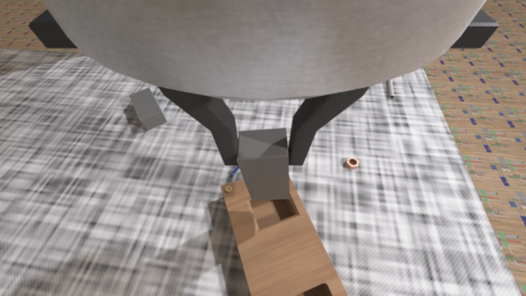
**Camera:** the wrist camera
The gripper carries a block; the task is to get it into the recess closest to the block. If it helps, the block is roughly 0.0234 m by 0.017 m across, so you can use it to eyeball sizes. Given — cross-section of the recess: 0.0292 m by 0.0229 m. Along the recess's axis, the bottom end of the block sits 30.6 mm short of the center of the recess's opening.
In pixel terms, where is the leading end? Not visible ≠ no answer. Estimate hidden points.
(270, 187)
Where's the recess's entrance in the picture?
(272, 206)
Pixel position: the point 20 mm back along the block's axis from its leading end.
(267, 172)
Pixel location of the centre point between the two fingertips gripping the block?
(263, 157)
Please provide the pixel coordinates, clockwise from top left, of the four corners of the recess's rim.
(249, 199), (284, 187), (296, 213), (258, 228)
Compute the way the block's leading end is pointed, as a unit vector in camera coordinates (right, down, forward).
[0.10, 0.58, 0.81]
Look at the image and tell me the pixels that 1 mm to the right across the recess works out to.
1.3
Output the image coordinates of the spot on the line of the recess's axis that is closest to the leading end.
(271, 188)
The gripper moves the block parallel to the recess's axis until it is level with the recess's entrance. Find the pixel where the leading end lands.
(271, 205)
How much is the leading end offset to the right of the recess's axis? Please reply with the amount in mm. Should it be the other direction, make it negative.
-0.7
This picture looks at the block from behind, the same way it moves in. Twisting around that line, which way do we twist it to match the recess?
Counterclockwise.
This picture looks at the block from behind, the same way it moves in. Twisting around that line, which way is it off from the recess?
Clockwise.
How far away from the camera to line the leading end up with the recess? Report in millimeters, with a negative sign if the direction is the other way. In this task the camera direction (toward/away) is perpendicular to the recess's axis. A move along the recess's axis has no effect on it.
-0.7
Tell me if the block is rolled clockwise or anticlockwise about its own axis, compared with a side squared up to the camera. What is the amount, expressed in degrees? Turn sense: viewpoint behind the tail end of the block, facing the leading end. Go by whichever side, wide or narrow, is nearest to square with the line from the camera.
Clockwise, 8.5 degrees
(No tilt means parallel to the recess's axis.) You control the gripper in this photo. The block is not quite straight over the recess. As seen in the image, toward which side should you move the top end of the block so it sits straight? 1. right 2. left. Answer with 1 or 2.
1
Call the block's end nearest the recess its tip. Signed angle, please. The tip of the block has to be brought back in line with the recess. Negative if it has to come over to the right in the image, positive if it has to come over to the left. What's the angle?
3.4°
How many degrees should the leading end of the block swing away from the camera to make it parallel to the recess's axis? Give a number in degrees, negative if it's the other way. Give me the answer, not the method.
-0.1
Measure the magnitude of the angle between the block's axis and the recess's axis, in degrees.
3.4 degrees
